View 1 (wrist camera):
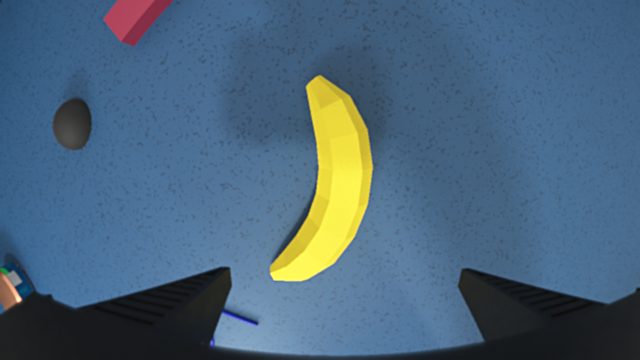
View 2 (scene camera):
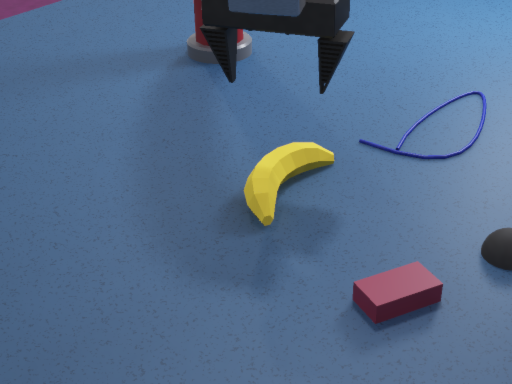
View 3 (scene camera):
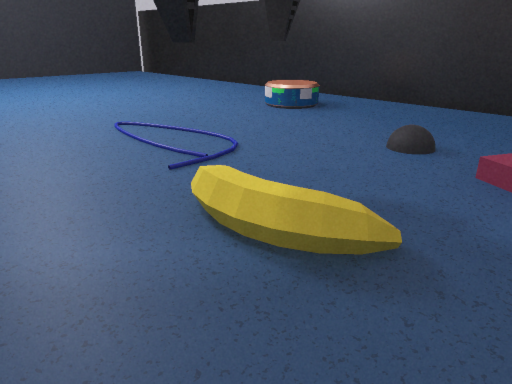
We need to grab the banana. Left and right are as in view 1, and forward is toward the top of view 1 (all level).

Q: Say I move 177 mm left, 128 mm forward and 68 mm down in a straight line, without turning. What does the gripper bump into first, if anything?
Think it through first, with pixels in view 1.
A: Path of the gripper's tip: [349, 282] to [88, 35]
Height above the table: 99 mm to 30 mm
Nothing is in the way.
Answer: Nothing
